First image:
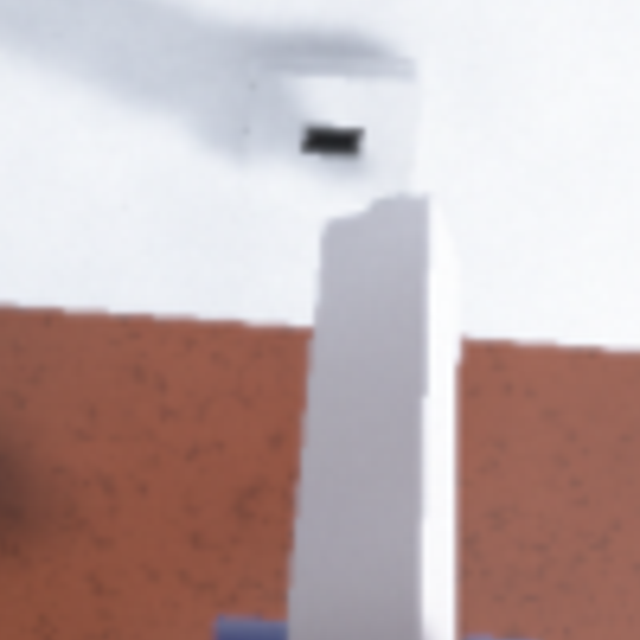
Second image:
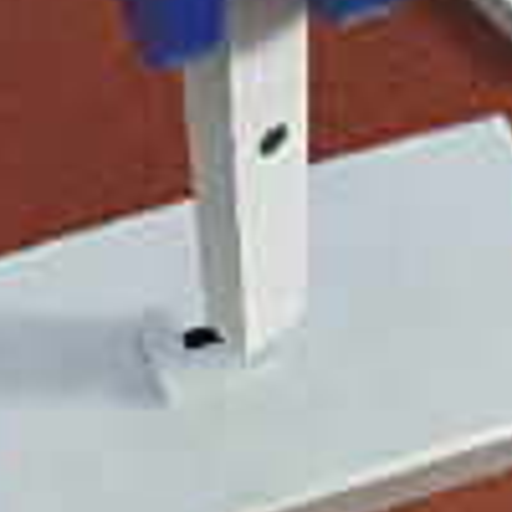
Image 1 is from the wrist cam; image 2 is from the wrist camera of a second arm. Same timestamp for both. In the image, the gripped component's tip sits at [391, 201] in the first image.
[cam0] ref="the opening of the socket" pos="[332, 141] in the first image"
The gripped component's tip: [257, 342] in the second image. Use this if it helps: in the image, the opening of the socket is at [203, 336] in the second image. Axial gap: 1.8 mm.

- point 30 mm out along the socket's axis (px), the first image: [321, 395]
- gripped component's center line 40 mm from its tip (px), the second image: [246, 92]
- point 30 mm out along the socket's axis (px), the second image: [193, 160]
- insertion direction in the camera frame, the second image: [-0.03, 0.36, 0.93]
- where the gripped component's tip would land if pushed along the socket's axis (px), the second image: [257, 351]
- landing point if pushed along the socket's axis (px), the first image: [391, 188]
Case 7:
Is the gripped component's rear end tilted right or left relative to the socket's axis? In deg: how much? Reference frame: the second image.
left, 1°
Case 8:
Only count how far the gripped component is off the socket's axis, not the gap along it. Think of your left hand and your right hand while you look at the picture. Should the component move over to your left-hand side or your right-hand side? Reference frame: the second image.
It should move over to the left-hand side.
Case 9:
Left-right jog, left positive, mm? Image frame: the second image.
5.6 mm
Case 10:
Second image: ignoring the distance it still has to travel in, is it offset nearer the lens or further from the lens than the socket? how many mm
nearer the lens, 2.1 mm
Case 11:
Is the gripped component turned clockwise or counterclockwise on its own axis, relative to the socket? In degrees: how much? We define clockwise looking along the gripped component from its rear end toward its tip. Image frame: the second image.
Hard to tell from this view: probably between 2° counterclockwise and 36° counterclockwise. I'd look again from closer, or from another side.
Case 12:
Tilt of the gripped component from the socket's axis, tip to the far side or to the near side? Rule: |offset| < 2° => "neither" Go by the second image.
neither
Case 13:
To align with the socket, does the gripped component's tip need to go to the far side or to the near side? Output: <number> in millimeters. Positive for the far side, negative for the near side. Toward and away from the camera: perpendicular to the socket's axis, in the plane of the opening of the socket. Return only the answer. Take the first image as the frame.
-4.0
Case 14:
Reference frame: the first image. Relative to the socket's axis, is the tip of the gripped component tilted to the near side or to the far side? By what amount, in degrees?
0°
